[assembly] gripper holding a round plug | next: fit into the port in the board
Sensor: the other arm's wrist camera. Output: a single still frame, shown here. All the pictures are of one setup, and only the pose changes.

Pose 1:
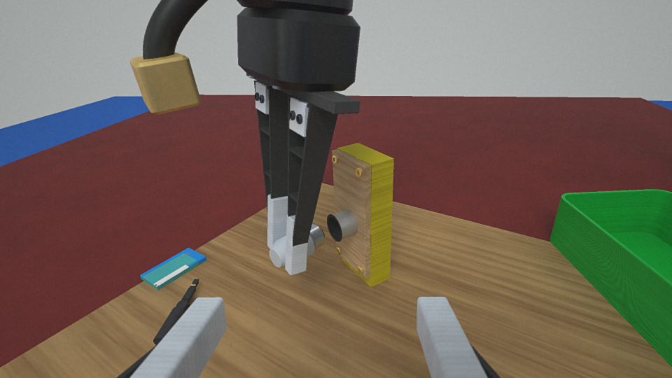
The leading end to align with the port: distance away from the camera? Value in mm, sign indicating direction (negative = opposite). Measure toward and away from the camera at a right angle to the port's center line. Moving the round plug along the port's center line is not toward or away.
0
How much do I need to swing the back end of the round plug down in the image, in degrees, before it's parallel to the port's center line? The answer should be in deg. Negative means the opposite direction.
-7.6
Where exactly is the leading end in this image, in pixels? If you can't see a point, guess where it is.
(319, 233)
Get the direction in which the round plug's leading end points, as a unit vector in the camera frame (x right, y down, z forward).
[0.71, -0.34, 0.62]
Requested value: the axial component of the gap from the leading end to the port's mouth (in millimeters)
13 mm

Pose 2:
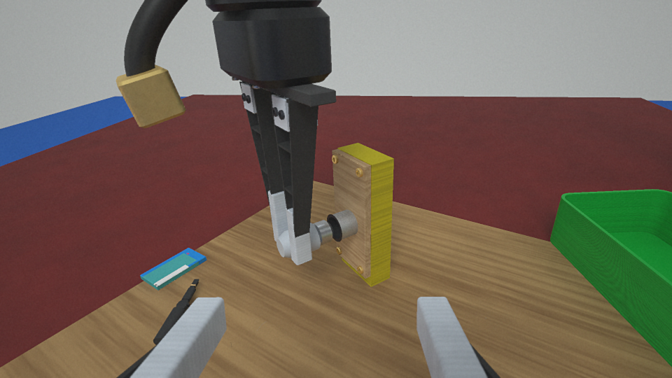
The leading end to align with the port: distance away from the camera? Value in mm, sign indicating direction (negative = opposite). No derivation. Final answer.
0
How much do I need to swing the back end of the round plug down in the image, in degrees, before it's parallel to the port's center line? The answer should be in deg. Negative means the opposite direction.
0.0
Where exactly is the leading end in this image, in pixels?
(329, 229)
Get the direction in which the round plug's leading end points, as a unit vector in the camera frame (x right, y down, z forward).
[0.85, -0.26, 0.46]
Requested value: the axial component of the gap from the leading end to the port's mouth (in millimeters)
4 mm

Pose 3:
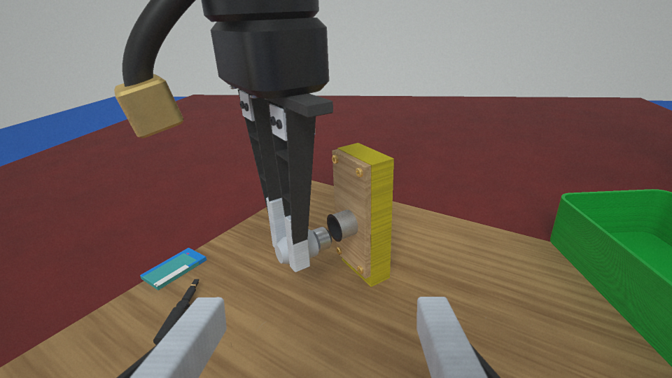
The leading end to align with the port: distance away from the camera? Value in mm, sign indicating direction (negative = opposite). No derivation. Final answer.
-3
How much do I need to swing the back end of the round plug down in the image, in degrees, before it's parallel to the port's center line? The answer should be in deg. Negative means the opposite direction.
1.0
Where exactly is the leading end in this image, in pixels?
(327, 236)
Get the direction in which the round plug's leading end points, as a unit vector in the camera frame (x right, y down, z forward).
[0.85, -0.24, 0.47]
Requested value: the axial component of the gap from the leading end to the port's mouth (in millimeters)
6 mm

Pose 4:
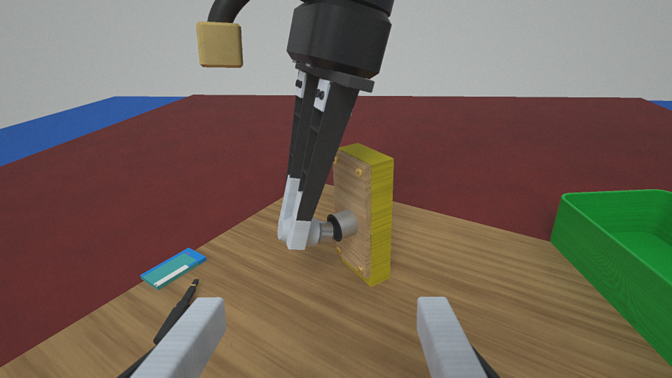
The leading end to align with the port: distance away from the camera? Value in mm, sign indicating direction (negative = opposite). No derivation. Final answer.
-2
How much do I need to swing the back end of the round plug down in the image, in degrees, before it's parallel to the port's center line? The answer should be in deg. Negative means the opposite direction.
21.8
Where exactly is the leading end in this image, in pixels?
(331, 233)
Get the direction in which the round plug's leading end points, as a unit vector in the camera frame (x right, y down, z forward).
[0.92, 0.10, 0.39]
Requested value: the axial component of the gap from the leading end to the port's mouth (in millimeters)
2 mm

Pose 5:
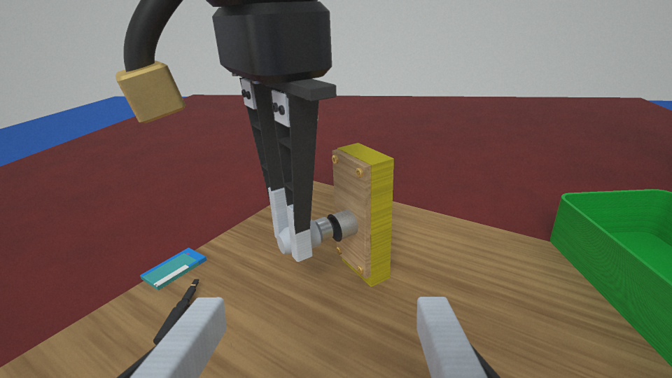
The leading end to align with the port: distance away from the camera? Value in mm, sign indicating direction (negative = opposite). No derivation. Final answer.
1
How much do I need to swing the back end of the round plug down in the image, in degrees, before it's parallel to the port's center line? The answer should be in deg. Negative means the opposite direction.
0.1
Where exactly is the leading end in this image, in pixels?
(330, 226)
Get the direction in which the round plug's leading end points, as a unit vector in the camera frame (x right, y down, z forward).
[0.85, -0.26, 0.47]
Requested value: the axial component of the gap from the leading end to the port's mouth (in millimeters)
4 mm

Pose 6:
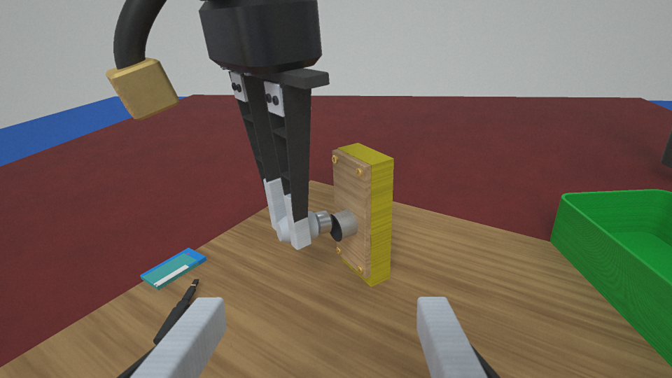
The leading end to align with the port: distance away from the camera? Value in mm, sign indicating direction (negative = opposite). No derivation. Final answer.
-1
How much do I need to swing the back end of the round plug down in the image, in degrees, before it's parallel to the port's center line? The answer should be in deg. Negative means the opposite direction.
6.7
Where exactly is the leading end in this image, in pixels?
(329, 220)
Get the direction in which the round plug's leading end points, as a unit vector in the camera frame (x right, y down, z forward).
[0.89, -0.16, 0.42]
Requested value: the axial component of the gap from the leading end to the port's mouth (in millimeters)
1 mm

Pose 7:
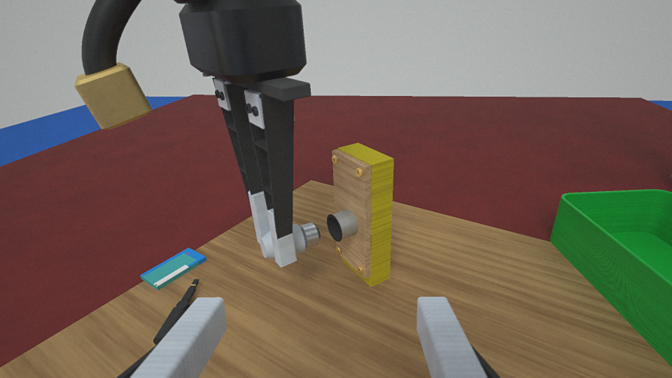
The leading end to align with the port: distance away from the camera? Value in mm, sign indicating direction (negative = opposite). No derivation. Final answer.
5
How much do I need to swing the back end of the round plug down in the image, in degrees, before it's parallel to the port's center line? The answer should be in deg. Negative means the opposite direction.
4.0
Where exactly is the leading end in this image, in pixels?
(316, 233)
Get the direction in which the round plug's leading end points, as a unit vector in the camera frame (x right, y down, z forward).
[0.88, -0.20, 0.44]
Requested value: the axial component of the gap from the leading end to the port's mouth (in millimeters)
17 mm
